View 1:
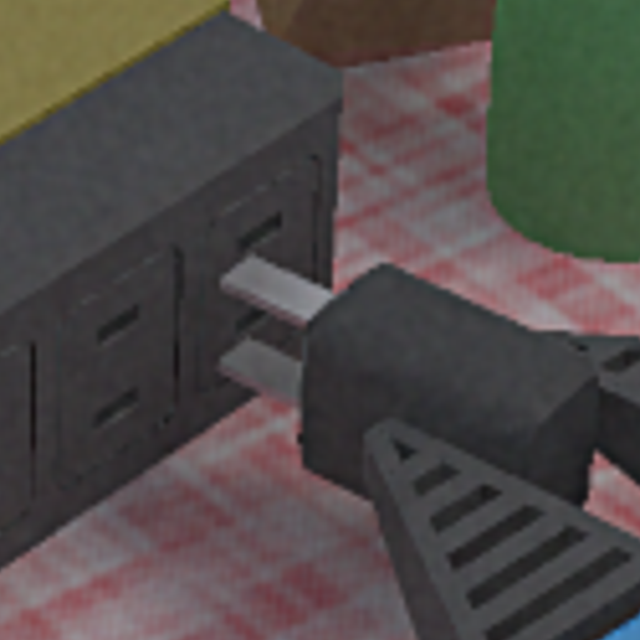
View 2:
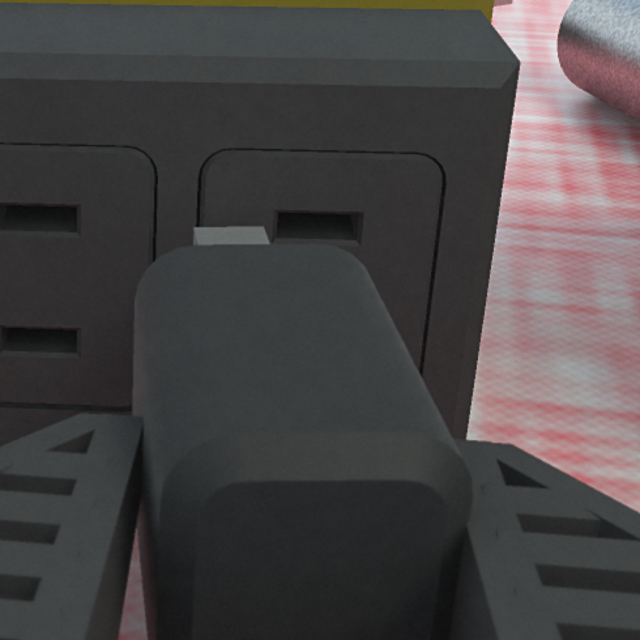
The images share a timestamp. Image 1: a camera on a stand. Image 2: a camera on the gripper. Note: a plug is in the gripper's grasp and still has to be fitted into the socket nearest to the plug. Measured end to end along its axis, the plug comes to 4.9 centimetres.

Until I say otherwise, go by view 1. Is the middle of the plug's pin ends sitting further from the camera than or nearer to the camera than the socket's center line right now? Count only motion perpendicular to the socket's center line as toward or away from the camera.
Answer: Nearer

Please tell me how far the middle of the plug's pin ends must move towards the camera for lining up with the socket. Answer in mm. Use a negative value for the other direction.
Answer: -6.1

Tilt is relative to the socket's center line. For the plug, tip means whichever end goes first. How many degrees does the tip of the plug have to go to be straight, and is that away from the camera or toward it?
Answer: 3.8°, away from the camera

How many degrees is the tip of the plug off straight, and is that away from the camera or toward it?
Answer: 3.8°, toward the camera

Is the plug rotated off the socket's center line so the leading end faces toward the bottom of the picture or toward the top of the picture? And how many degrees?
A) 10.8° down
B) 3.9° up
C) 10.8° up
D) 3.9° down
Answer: D
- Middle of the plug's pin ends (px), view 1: (231, 312)
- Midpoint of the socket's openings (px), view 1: (258, 275)
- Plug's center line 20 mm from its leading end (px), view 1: (363, 374)
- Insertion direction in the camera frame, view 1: [-0.74, -0.41, 0.53]
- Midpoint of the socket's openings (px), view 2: (312, 291)
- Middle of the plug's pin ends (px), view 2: (224, 297)
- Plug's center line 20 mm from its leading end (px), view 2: (252, 400)
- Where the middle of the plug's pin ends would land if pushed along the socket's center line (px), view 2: (224, 284)
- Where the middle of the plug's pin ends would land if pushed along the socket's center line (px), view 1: (214, 302)
